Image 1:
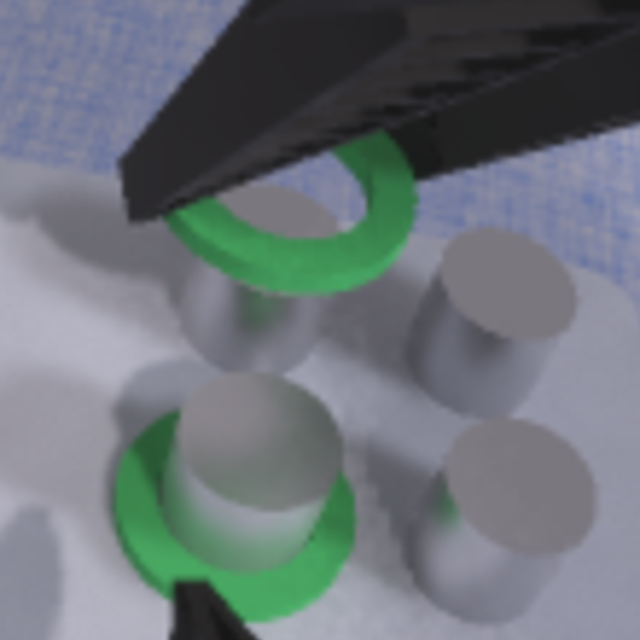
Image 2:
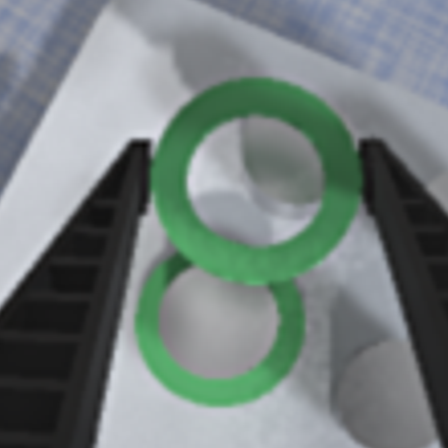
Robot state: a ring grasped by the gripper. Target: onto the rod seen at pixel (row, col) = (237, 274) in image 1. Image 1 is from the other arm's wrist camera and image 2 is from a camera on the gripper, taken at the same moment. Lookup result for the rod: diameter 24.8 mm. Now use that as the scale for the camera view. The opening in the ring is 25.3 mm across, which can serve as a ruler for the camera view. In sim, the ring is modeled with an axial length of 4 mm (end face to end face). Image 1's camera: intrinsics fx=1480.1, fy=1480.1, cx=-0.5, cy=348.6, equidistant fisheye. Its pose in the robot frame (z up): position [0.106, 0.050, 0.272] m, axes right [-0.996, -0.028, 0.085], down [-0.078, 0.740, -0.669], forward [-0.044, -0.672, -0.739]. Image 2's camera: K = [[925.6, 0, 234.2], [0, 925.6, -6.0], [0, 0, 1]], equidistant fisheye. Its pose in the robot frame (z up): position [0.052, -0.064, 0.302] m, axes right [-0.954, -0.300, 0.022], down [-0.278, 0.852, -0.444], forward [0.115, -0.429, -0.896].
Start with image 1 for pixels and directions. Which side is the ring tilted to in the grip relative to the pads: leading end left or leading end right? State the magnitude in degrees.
Unclear from this view: probably between 43° left and 8° right. I'd look again from closer, or from another side.
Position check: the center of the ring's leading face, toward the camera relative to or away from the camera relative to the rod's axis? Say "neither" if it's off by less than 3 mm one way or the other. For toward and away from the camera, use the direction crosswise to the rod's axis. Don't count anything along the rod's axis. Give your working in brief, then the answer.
Image 1: leading end at [282, 193], rod at [274, 237]
Image 2: leading end at [256, 182], rod at [298, 148]
Let g be the gap along the axis, d the offset away from image 1's camera, and s the offset to the right in image 1
s ≈ -0.9 mm
In image 1 it looks 6.4 mm out along the axis: 0.7 g + 0.71 d = 6.4
In image 2 it looks -8.0 mm out along the axis: 0.23 g + 0.91 d - 0.33 s = -8.0
Solving: g = 24.7 mm, d = -15.4 mm
Answer: toward
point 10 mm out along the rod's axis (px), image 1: [287, 195]
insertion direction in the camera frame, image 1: [-0.07, 0.62, 0.78]
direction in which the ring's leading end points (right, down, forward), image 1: [-0.08, 0.62, 0.78]
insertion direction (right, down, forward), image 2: [0.01, 0.39, 0.92]
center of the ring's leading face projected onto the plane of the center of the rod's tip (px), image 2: [254, 204]
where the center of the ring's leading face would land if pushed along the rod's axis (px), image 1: [248, 303]
